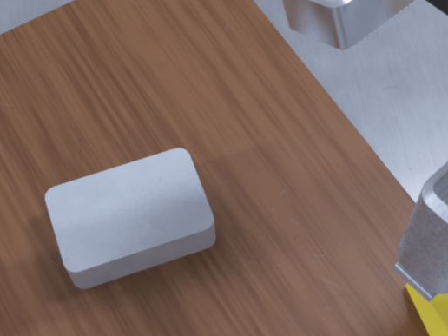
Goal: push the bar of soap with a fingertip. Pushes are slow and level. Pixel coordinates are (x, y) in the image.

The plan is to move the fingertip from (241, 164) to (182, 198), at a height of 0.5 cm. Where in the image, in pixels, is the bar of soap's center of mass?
(131, 217)

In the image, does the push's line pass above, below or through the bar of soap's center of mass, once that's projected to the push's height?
Through it

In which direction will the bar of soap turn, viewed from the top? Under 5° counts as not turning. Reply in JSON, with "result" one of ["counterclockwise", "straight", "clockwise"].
{"result": "straight"}
